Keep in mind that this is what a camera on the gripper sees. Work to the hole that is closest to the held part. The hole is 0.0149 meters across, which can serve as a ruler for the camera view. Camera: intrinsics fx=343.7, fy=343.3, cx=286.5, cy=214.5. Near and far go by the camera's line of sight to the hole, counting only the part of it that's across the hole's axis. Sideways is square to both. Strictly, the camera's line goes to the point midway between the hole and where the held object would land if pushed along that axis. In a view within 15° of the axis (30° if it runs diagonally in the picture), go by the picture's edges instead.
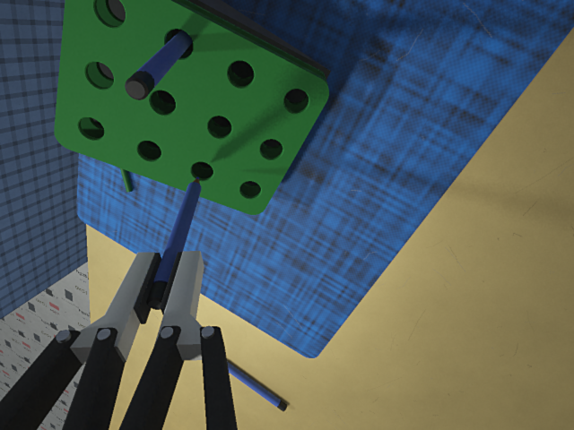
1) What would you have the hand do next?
It's lined up and straight, so slide it straight in.
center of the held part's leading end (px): [198, 177]
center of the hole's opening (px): [202, 171]
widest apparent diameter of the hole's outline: 23 px
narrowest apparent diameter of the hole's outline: 18 px
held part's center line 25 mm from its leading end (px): [190, 199]
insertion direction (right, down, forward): [-0.02, -0.62, 0.78]
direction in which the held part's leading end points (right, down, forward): [-0.03, -0.62, 0.78]
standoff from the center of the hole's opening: 10 mm
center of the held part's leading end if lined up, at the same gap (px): [199, 179]
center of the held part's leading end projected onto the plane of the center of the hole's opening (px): [200, 169]
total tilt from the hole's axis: 0°
